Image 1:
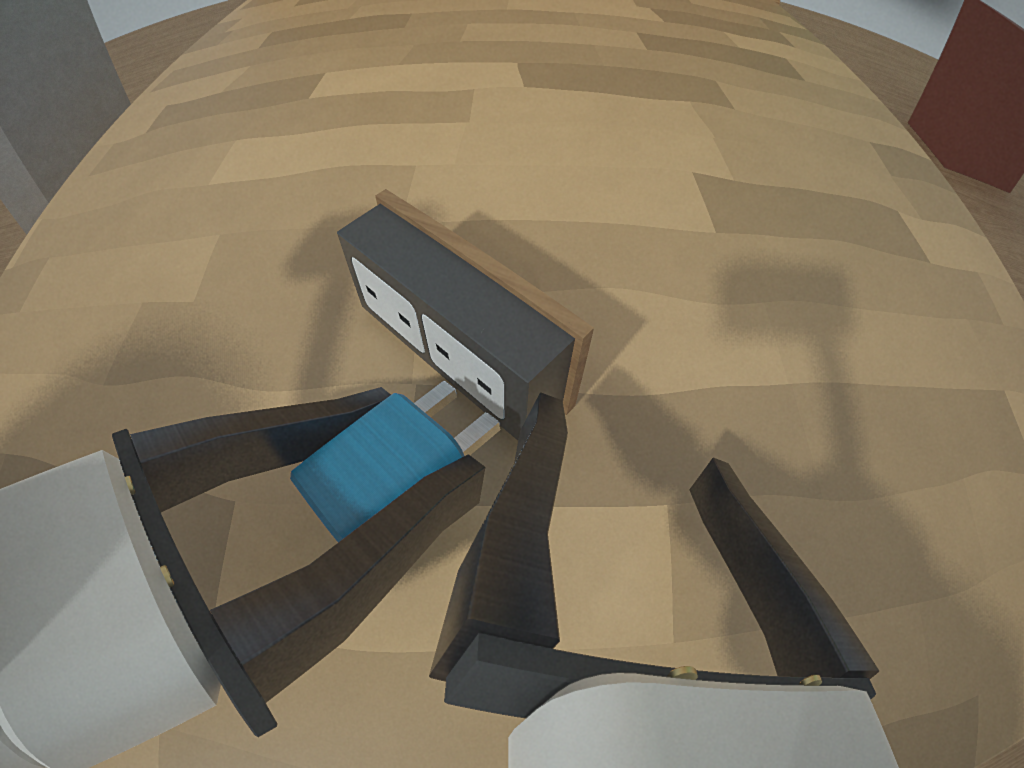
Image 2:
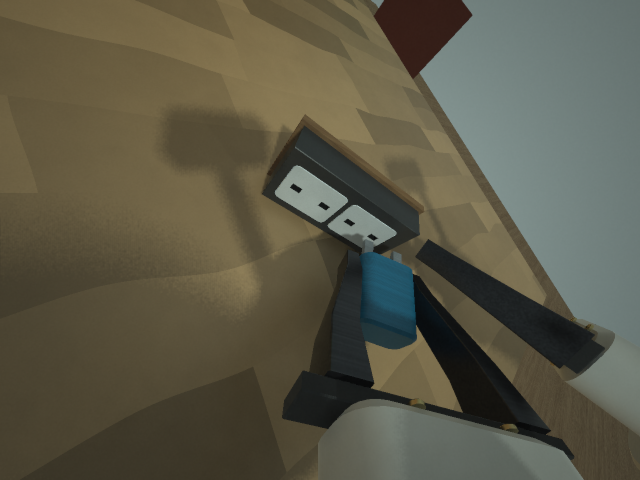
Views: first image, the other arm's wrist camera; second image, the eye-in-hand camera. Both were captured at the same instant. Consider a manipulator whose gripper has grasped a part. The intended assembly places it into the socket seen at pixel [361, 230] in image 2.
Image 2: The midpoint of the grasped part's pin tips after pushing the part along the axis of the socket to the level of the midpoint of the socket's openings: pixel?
[382, 236]
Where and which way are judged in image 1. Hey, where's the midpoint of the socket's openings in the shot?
[462, 368]
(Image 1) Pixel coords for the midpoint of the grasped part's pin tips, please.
[471, 403]
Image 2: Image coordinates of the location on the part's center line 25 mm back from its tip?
[381, 277]
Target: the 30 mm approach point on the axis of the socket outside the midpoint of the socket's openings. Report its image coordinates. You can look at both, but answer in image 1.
[401, 422]
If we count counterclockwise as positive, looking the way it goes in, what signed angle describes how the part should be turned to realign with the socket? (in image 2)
-13°
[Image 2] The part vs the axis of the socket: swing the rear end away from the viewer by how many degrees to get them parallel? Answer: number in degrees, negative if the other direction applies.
5
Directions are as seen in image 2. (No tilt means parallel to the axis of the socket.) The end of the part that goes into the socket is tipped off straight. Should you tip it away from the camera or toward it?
toward
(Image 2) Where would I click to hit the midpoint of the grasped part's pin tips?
[382, 247]
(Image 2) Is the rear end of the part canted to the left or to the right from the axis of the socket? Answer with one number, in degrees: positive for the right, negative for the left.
1
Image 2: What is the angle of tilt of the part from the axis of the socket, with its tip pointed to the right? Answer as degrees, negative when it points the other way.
-1
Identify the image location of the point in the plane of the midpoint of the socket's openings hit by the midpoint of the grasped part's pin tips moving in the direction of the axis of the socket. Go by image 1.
[492, 384]
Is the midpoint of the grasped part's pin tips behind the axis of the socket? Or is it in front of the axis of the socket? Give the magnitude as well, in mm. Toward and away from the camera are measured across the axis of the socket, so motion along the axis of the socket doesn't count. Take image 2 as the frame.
Behind, 5 mm
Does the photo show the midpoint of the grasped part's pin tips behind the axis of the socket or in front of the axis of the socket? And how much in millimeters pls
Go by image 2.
Behind, 5 mm
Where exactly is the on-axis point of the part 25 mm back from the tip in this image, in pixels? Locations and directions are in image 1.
[415, 448]
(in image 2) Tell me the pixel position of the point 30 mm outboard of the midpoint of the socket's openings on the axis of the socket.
[356, 265]
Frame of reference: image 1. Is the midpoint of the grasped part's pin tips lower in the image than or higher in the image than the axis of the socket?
Lower
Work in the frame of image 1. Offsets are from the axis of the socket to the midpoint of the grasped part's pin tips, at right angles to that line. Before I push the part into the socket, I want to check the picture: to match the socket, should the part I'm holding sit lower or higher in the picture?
higher
